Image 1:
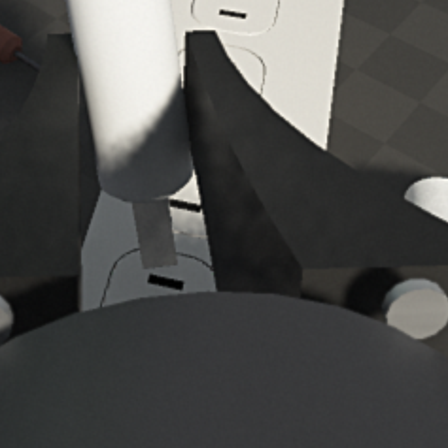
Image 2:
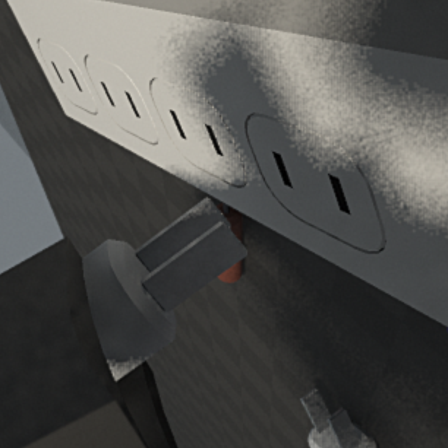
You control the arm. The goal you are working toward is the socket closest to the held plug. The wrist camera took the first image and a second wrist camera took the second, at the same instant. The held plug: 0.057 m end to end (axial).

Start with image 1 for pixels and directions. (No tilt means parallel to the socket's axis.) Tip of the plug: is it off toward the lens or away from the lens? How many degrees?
Toward the lens, 18°
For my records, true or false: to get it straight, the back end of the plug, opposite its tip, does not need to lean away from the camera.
True
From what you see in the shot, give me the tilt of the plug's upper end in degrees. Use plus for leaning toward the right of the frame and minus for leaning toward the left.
-11°
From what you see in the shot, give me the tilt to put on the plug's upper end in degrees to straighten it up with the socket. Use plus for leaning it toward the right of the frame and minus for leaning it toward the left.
11°
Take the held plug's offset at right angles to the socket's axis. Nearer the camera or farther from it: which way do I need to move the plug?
Nearer the camera.
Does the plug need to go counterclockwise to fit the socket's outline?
No
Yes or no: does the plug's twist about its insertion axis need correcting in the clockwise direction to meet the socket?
Yes
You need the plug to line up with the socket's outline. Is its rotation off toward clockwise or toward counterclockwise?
It's off toward counterclockwise.
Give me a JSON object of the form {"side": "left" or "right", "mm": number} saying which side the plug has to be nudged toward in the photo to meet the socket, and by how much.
{"side": "right", "mm": 1.0}
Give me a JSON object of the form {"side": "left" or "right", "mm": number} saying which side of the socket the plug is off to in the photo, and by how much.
{"side": "left", "mm": 1.0}
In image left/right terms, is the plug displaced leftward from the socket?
Yes
